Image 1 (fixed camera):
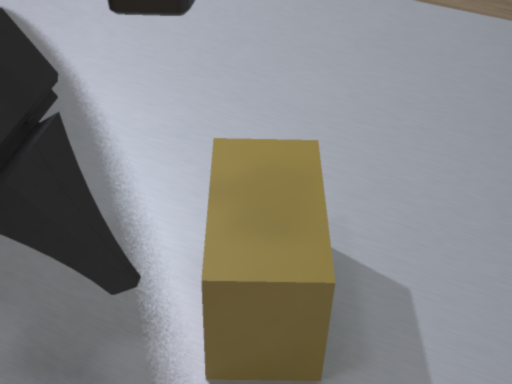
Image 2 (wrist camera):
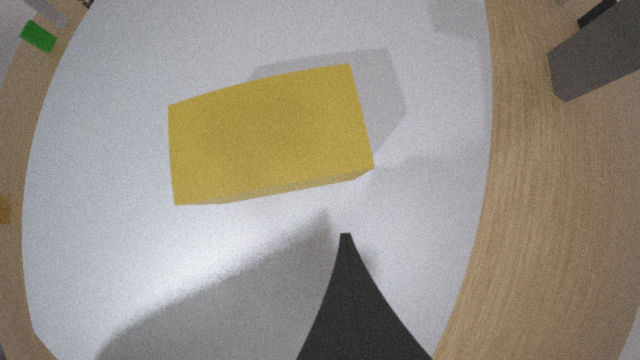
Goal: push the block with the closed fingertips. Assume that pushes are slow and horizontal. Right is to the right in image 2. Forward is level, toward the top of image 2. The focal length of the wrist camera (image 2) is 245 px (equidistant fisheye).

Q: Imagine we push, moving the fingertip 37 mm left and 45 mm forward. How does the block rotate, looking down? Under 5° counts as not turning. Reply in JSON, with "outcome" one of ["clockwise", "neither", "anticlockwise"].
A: {"outcome": "neither"}

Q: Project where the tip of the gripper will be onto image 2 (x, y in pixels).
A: (280, 162)
